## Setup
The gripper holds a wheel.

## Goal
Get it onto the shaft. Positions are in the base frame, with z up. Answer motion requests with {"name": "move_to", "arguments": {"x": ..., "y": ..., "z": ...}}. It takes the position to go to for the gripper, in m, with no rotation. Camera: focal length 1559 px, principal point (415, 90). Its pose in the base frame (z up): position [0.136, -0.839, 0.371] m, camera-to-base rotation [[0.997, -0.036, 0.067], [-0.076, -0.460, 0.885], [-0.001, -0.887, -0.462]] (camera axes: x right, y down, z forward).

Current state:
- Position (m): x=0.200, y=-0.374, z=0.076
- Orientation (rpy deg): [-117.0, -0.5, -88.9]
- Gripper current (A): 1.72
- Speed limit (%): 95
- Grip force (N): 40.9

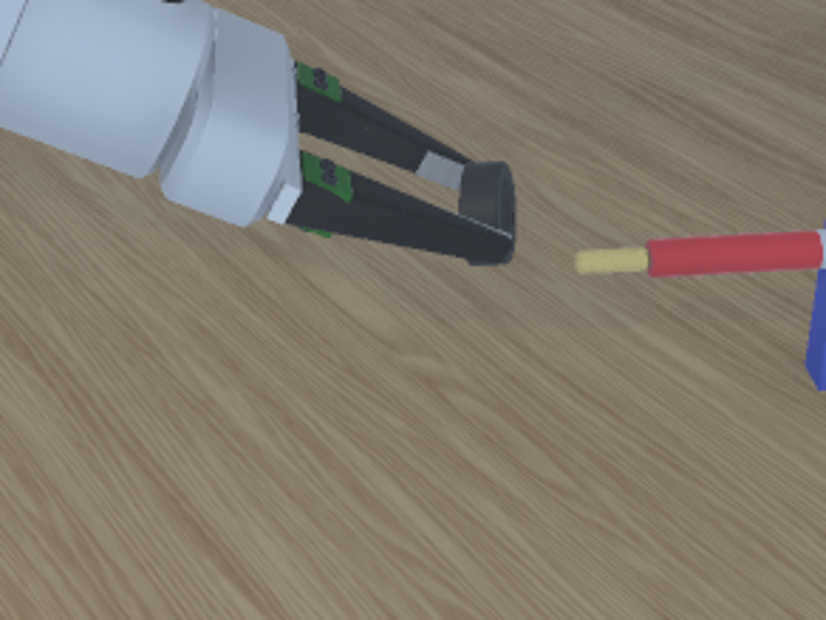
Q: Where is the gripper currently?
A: x=0.200, y=-0.374, z=0.076
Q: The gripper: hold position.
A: {"name": "move_to", "arguments": {"x": 0.200, "y": -0.374, "z": 0.076}}
